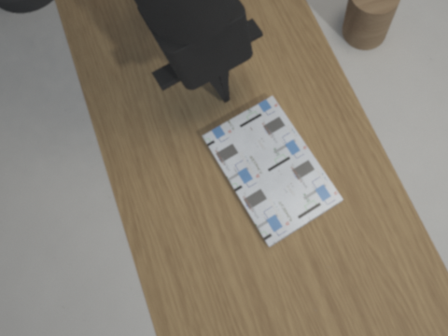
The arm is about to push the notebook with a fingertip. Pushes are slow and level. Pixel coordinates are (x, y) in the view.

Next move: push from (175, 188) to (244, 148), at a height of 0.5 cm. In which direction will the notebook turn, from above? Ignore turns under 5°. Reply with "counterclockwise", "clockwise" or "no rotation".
clockwise
